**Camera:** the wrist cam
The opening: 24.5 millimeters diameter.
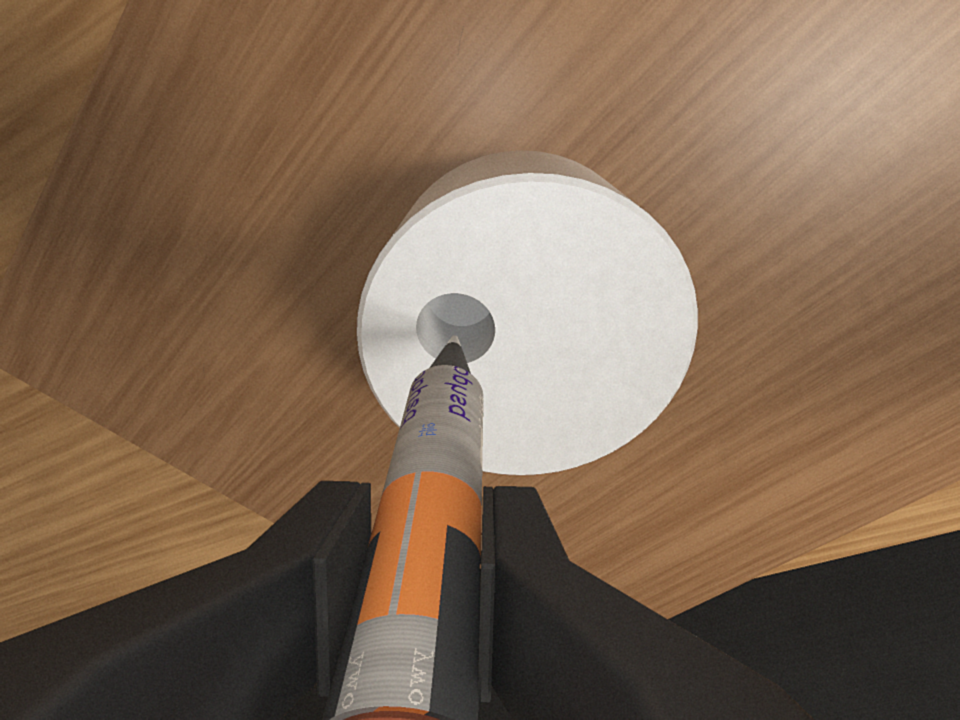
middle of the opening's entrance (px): (455, 330)
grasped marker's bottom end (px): (454, 337)
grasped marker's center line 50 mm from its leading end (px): (439, 449)
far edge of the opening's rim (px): (450, 363)
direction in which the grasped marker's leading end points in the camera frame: [0.02, -0.50, 0.86]
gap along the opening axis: 4.6 mm
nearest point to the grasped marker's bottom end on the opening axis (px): (454, 337)
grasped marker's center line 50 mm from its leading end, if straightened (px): (437, 449)
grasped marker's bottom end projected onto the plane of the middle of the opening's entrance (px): (455, 331)
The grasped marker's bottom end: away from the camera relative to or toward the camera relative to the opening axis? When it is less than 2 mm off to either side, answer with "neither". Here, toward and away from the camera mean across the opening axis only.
neither
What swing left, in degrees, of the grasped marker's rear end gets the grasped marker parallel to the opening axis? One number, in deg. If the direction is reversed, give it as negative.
0
